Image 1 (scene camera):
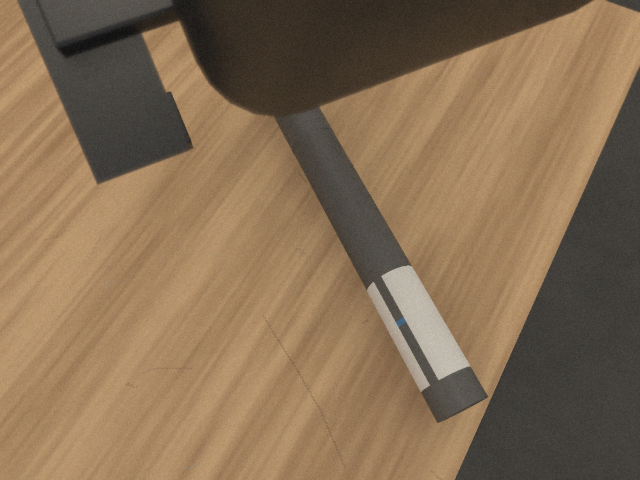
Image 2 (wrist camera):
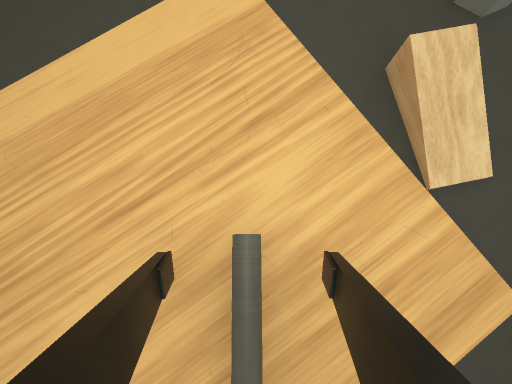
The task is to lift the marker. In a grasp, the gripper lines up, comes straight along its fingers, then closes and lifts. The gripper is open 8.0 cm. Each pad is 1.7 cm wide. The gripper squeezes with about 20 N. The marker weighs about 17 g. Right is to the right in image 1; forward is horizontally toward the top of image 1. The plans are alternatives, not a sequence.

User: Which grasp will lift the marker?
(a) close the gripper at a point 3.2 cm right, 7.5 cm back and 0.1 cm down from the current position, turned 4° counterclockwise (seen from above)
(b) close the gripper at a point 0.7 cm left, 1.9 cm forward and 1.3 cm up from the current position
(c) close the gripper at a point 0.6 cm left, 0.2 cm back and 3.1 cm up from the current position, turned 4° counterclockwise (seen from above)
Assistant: (a)
